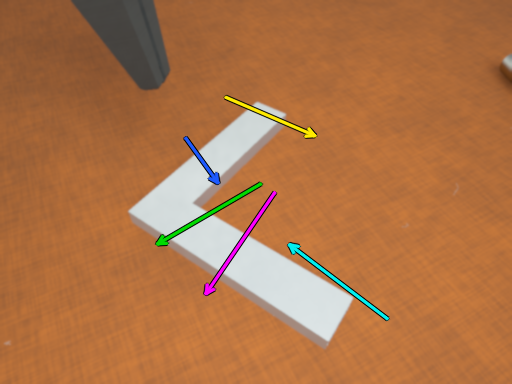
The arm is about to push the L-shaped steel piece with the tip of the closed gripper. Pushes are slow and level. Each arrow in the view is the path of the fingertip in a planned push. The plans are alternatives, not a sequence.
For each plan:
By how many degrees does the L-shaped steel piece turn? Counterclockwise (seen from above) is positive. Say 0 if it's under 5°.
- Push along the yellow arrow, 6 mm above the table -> -28
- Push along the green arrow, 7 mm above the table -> 0
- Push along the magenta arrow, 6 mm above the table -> -13
